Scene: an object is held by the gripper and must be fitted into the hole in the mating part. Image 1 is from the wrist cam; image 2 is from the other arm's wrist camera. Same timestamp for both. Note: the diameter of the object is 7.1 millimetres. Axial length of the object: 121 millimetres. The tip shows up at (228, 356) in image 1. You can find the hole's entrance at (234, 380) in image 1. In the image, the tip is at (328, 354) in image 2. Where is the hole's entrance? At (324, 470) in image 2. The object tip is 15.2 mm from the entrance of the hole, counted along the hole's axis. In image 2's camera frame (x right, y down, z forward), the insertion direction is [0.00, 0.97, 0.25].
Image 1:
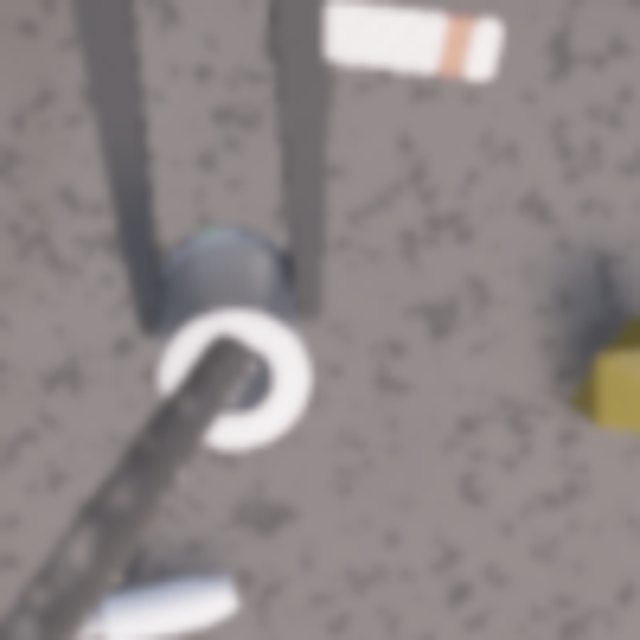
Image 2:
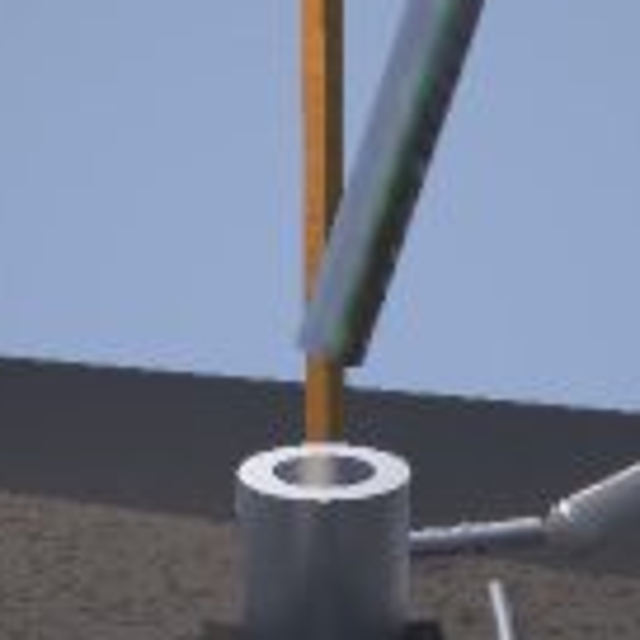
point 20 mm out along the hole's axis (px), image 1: (239, 442)
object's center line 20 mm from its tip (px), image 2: (393, 159)
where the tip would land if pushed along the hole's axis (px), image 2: (328, 500)
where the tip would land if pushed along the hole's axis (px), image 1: (225, 314)
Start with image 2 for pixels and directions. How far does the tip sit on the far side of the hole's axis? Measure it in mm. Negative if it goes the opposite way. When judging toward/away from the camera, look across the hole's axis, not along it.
-9
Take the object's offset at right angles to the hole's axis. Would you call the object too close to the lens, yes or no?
Yes
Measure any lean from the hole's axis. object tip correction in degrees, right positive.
18
